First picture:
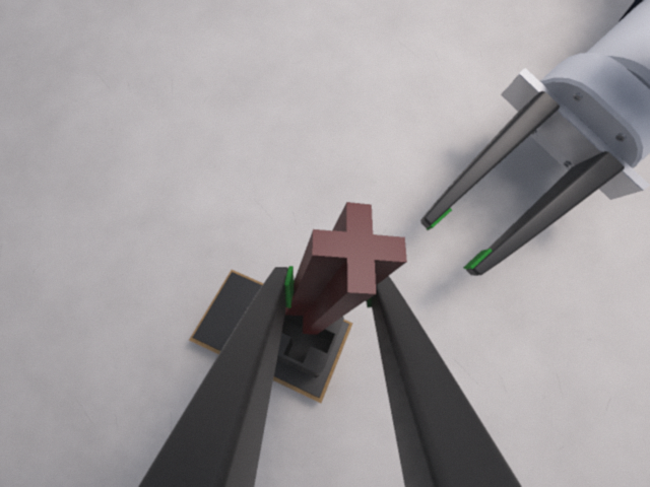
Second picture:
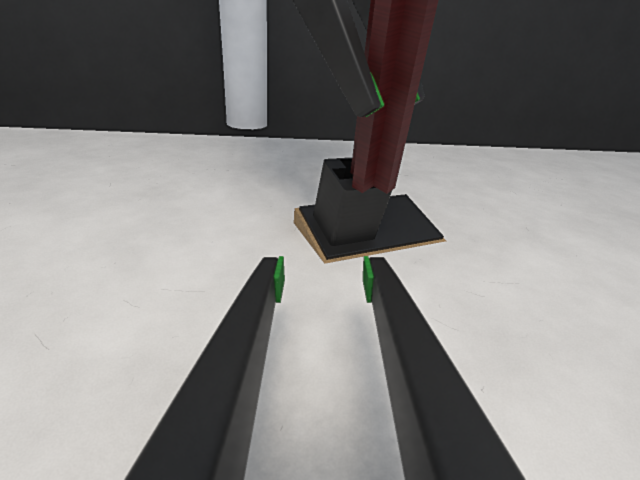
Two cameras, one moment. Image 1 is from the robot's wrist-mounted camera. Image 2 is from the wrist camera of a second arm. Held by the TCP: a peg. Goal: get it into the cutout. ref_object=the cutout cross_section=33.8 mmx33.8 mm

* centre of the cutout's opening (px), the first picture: (305, 331)
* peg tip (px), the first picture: (310, 309)
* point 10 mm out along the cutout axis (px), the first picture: (305, 328)
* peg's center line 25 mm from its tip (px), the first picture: (317, 300)
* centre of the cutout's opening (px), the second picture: (358, 172)
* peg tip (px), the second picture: (372, 180)
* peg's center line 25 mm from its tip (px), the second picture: (378, 145)
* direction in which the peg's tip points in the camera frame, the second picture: [-0.04, 0.70, 0.71]
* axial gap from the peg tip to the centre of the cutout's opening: 2.2 mm
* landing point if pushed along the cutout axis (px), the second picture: (371, 183)
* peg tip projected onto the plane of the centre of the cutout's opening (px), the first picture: (310, 309)
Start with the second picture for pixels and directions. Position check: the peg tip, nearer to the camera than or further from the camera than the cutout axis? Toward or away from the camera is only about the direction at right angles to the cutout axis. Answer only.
nearer
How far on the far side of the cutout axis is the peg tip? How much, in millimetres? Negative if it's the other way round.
-9.0
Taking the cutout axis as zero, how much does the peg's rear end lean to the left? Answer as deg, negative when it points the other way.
6
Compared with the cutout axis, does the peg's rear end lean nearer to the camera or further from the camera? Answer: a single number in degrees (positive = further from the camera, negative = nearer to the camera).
-4
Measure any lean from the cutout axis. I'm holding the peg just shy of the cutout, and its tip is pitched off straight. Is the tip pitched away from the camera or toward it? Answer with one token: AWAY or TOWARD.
AWAY
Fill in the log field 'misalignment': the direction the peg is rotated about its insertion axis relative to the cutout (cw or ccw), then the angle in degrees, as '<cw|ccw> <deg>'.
ccw 23
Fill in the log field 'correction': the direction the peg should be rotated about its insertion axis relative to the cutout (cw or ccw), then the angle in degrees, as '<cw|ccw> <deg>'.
cw 23
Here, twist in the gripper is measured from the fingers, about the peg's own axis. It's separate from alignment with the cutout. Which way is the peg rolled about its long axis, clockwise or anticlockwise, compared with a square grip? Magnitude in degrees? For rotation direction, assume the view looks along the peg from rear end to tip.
clockwise, 1°
